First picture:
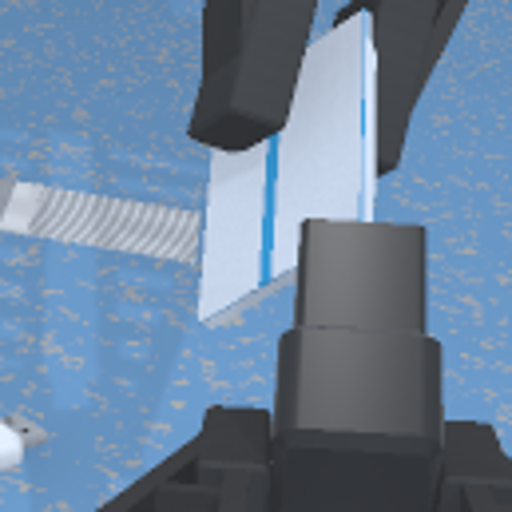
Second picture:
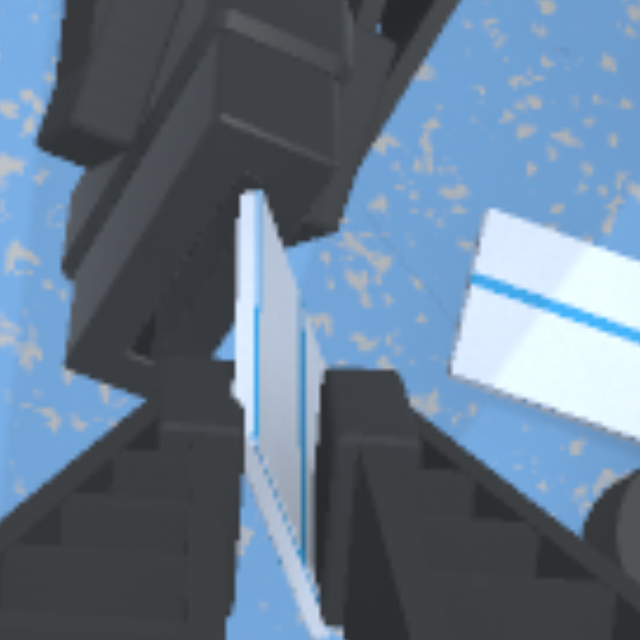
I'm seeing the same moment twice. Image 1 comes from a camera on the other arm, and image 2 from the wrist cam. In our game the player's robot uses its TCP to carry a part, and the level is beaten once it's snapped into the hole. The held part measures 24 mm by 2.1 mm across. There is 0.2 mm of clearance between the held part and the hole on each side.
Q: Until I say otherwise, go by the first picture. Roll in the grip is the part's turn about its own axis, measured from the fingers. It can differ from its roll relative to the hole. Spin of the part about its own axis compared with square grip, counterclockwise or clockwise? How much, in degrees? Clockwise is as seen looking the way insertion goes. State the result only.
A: counterclockwise, 20°
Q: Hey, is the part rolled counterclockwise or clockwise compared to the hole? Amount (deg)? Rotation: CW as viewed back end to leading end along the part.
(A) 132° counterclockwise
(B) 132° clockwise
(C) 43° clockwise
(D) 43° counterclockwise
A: D
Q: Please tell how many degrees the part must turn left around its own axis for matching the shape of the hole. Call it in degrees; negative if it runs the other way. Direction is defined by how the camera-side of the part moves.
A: 43
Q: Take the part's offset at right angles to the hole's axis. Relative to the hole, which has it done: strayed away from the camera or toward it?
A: toward
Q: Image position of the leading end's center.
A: (282, 280)
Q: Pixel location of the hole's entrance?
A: (351, 324)
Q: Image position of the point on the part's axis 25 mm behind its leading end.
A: (291, 108)
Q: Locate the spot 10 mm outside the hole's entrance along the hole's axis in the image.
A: (354, 251)
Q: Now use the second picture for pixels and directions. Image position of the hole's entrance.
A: (195, 272)
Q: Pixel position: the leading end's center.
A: (286, 289)
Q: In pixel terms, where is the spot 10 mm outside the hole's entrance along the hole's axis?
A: (191, 343)
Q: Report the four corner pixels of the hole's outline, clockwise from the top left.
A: (241, 175), (265, 185), (152, 362), (129, 353)
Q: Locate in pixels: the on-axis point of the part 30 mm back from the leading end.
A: (286, 527)
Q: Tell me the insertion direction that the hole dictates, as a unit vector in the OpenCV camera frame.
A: [0.03, -0.63, 0.78]
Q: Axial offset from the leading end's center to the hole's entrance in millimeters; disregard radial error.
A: 2.2 mm
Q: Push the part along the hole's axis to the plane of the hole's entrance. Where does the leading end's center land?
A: (286, 273)
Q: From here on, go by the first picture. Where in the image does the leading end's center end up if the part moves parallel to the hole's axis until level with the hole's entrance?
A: (281, 297)
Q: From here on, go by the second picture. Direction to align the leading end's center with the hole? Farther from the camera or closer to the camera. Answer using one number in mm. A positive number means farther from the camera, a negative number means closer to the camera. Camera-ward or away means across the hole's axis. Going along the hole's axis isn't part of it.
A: 0.2
